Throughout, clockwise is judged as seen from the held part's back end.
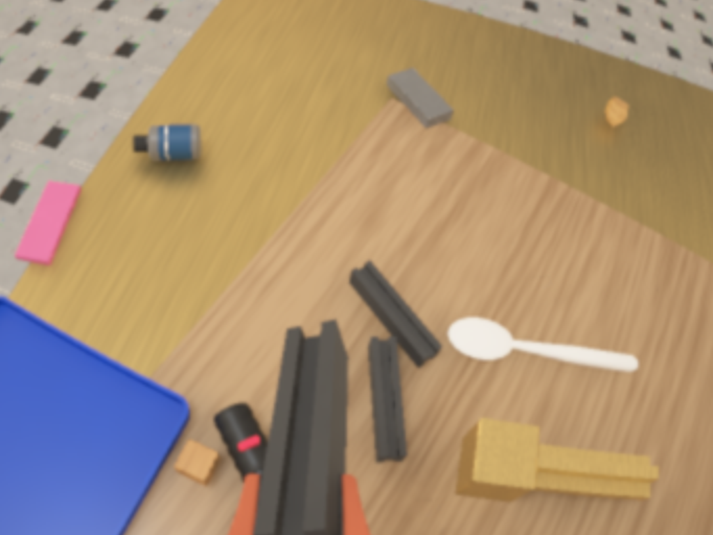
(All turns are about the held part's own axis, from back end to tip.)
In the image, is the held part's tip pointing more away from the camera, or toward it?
away
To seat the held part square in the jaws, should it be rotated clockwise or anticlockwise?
clockwise
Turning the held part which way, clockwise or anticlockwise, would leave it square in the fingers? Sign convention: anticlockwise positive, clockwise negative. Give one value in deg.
-15.5
